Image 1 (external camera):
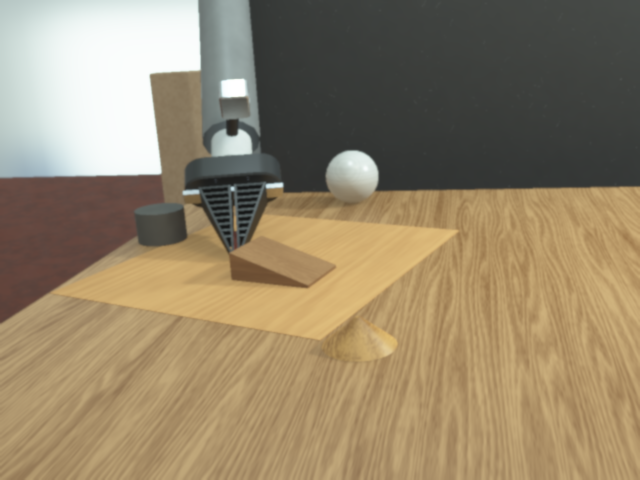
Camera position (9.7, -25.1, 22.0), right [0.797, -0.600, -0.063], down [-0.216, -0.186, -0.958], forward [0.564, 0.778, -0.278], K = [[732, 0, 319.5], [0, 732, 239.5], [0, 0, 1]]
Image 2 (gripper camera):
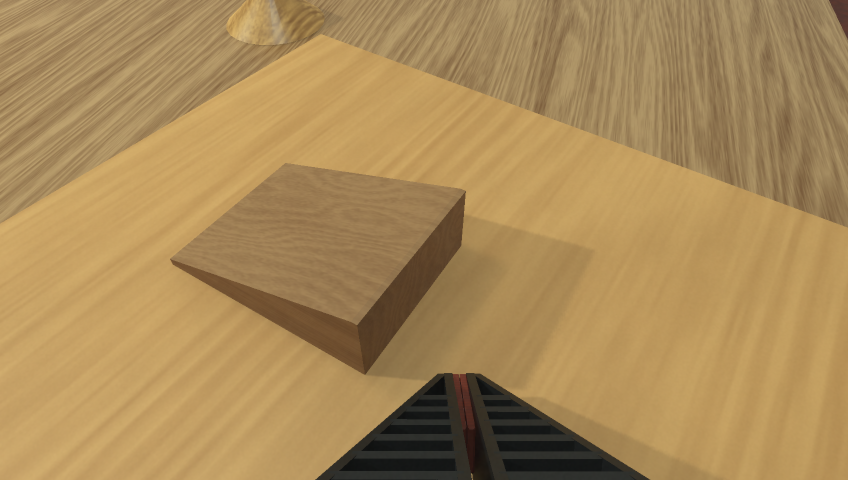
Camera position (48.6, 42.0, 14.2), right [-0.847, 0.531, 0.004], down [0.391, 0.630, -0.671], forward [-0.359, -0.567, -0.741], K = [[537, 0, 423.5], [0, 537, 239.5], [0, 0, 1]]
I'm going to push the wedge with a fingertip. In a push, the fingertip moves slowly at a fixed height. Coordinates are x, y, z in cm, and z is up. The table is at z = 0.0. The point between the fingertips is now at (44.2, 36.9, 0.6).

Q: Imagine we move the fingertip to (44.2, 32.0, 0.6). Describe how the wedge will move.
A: It slides along with almost no turn.

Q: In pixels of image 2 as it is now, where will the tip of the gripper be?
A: (371, 275)
